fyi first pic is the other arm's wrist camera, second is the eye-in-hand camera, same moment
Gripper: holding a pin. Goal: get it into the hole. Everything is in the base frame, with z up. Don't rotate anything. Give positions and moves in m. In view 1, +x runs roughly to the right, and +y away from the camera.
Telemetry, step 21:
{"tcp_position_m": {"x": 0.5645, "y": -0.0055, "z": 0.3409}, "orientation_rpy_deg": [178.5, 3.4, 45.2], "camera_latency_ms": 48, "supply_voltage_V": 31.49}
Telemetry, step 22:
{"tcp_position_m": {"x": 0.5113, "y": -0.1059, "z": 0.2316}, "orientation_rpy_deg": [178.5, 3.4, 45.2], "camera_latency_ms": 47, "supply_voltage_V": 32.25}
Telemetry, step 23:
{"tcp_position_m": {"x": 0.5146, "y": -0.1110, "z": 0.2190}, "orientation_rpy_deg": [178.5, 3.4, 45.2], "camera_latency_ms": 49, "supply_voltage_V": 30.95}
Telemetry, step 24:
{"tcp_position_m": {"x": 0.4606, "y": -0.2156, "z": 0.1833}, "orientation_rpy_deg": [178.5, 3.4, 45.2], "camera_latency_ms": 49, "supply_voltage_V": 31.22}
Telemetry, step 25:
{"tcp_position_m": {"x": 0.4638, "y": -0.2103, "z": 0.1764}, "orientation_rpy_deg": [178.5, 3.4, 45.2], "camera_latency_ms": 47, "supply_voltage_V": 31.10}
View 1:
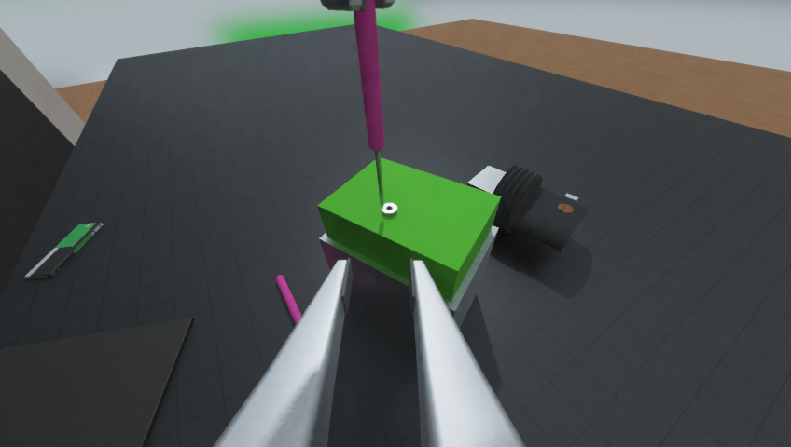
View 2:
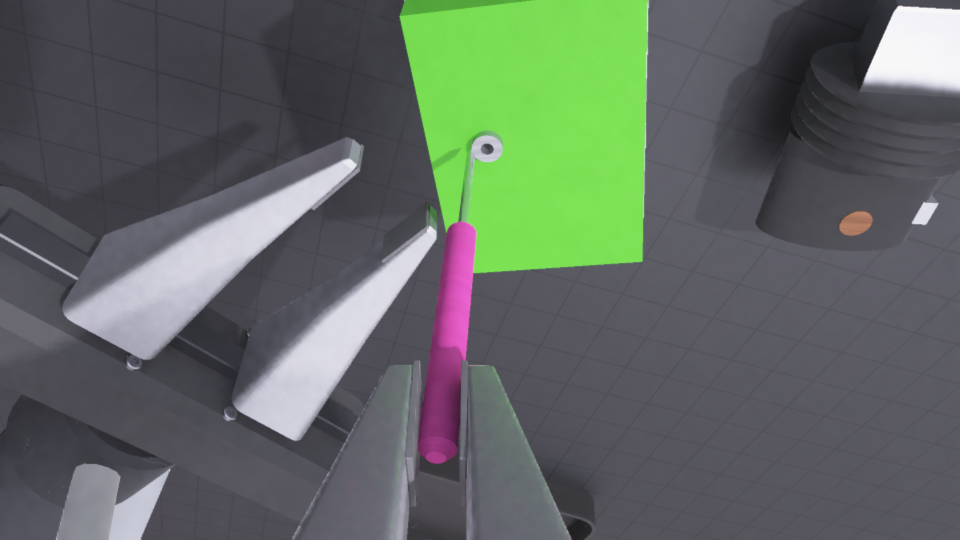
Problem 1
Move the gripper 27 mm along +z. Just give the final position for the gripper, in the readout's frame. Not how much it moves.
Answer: {"x": 0.4638, "y": -0.2103, "z": 0.2034}
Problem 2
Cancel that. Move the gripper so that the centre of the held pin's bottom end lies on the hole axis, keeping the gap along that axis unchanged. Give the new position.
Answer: {"x": 0.4670, "y": -0.2080, "z": 0.1764}
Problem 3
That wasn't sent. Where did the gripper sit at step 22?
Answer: {"x": 0.5113, "y": -0.1059, "z": 0.2316}
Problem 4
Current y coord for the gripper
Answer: -0.2103 m
